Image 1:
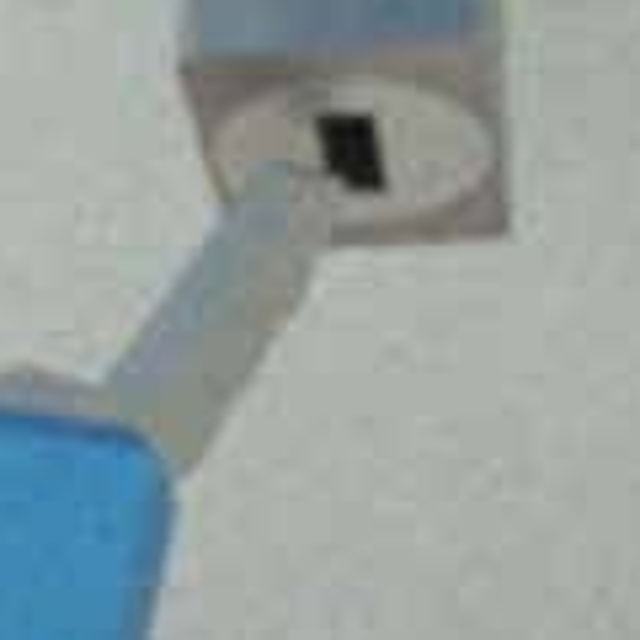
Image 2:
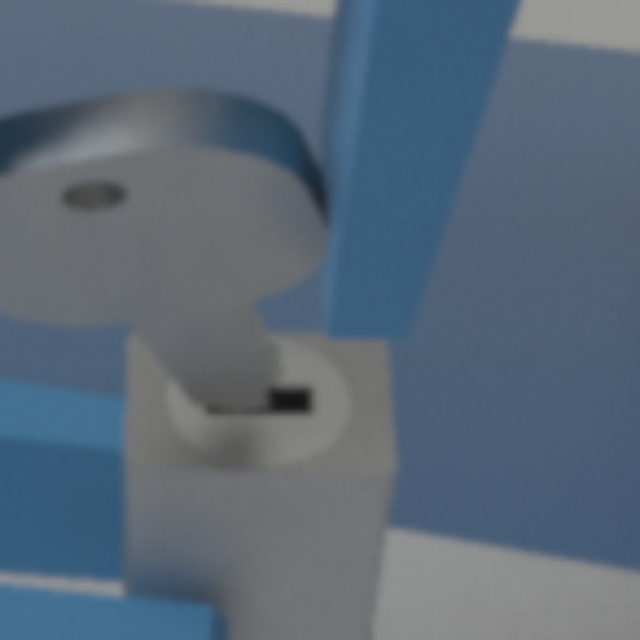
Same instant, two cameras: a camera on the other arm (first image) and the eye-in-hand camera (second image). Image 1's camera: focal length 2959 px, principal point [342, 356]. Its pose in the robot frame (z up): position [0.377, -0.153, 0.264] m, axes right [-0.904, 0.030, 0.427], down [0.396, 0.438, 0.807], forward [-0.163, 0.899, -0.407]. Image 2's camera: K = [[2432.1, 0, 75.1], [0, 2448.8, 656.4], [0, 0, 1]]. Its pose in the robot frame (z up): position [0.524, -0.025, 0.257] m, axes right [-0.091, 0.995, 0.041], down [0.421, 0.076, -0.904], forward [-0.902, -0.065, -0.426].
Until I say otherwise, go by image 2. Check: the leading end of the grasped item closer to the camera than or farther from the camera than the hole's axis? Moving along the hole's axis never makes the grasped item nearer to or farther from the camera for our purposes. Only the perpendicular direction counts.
Closer
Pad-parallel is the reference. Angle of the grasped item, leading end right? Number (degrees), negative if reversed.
17
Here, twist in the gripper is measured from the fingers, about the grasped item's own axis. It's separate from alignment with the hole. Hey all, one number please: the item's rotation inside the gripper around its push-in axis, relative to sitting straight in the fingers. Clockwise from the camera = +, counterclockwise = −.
-4°
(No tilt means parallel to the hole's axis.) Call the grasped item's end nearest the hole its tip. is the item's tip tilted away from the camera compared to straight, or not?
yes
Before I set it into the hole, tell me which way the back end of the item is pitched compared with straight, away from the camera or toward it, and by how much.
Toward the camera by 27°
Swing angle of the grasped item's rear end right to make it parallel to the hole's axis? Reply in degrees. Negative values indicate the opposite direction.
15
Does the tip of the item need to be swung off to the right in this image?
No.
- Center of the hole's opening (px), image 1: [351, 153]
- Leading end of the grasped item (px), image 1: [319, 189]
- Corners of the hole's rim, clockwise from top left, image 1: [311, 113], [374, 109], [390, 192], [329, 195]
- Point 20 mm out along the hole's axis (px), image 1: [352, 524]
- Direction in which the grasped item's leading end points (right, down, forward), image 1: [0.44, -0.66, 0.60]
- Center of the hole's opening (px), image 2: [258, 400]
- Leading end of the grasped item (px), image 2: [252, 392]
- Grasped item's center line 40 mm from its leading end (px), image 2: [92, 166]
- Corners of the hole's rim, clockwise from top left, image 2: [204, 385], [312, 386], [314, 415], [204, 414]
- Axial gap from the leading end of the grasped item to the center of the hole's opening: 2.3 mm
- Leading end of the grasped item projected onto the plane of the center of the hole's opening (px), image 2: [251, 414]
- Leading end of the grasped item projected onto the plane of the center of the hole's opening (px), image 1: [319, 149]
